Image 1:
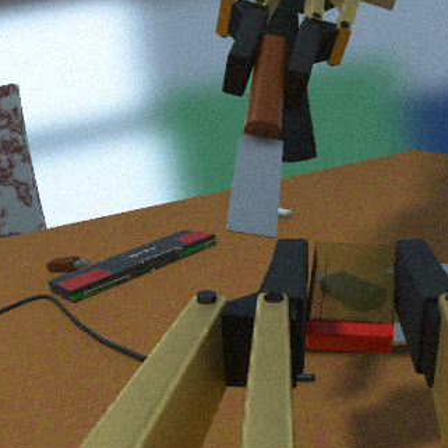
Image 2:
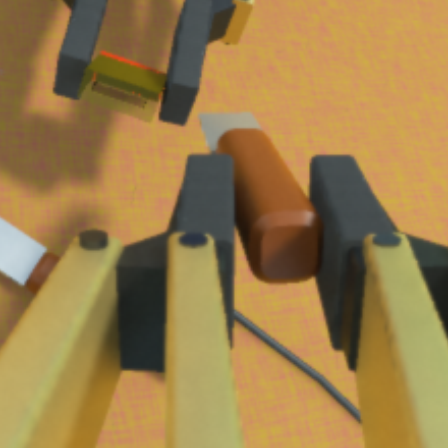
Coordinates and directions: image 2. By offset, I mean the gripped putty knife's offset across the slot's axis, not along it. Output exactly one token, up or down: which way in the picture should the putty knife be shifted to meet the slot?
up
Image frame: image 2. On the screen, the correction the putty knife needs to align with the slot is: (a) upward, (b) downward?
(a) upward
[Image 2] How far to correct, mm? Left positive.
34.0 mm
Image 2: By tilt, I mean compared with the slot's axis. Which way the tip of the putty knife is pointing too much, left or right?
It points too much to the left.
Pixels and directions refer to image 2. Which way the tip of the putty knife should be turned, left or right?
It should be turned to the right.
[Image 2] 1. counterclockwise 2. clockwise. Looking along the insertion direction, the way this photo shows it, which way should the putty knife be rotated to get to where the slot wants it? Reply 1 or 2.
2
